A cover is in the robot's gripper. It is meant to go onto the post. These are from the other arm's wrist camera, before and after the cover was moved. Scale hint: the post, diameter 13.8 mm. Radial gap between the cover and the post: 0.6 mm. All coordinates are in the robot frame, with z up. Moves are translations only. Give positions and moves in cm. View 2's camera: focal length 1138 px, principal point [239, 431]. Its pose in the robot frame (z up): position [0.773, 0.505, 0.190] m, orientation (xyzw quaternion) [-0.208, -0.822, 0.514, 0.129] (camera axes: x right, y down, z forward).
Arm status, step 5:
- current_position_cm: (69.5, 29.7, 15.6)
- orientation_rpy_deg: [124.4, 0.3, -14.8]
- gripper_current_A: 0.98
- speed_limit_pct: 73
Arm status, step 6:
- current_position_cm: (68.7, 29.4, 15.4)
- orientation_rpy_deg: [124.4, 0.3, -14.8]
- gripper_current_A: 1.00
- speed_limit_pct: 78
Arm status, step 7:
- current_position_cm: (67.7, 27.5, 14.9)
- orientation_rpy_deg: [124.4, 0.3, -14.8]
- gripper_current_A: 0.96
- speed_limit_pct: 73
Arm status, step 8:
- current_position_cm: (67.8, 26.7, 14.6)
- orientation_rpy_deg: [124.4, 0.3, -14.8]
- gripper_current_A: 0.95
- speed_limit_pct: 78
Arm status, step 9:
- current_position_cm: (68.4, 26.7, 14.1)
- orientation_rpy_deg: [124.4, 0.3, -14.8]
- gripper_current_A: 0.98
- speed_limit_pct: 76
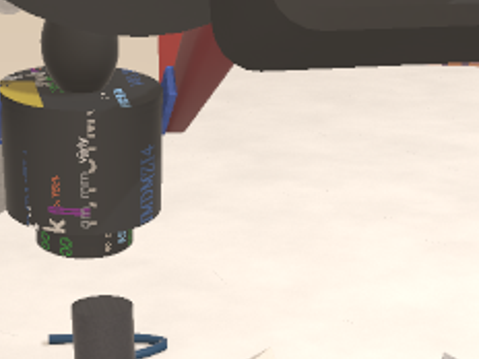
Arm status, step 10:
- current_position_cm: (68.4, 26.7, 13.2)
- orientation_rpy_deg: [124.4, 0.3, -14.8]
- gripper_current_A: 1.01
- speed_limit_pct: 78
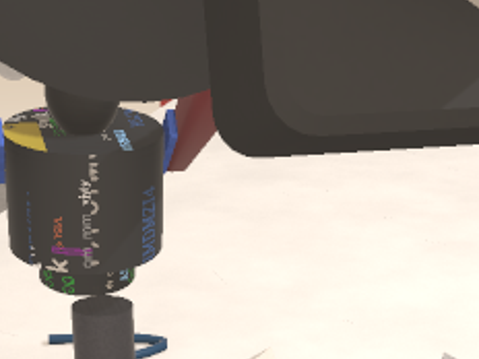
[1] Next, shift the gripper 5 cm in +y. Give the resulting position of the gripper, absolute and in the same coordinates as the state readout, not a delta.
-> (68.4, 31.7, 13.2)
